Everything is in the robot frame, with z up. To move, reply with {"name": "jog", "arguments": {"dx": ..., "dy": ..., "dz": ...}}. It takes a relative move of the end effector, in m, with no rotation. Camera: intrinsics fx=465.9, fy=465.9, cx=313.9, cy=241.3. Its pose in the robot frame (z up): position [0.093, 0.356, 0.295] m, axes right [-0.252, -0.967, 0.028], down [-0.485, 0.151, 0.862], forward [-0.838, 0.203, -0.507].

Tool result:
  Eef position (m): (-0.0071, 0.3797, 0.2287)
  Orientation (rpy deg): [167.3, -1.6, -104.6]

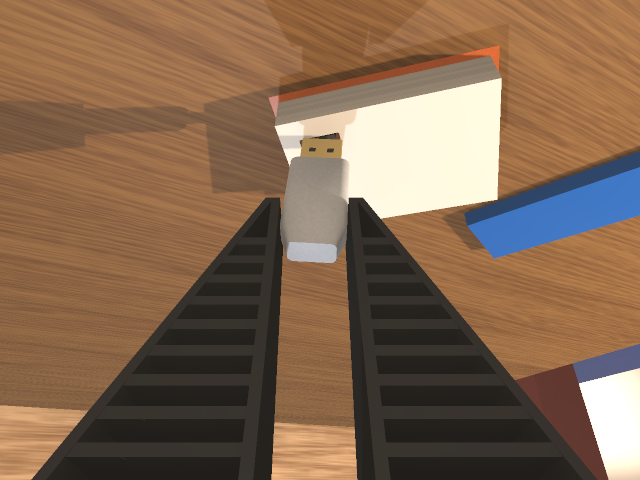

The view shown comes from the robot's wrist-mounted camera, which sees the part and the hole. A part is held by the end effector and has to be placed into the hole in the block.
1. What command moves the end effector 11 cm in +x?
{"name": "jog", "arguments": {"dx": 0.1100, "dy": 0.0000, "dz": 0.0000}}
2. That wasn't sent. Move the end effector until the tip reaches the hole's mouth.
{"name": "jog", "arguments": {"dx": -0.0005, "dy": 0.0007, "dz": -0.0012}}
